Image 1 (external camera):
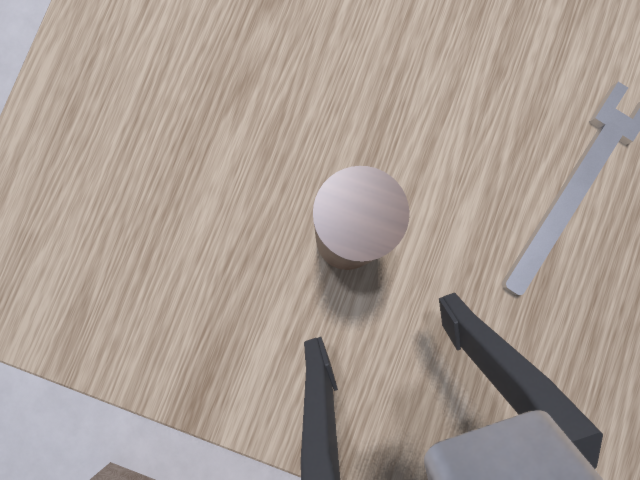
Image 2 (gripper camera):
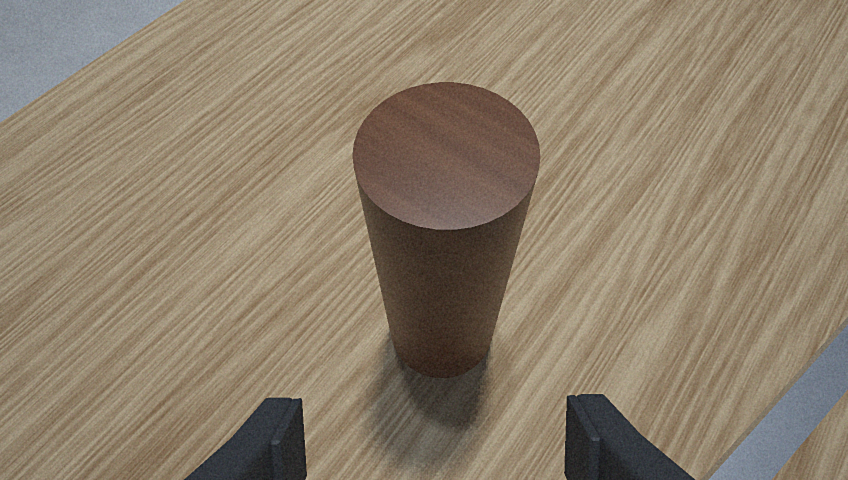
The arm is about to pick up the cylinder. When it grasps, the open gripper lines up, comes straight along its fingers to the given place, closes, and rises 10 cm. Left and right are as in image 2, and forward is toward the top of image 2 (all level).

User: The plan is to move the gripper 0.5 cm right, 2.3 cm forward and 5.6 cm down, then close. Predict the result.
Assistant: The fingers miss it, and close on air.

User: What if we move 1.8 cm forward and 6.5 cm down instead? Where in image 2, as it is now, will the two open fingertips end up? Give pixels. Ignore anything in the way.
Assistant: (348, 414) and (520, 412)

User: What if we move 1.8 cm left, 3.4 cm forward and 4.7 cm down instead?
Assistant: (293, 358) and (471, 356)
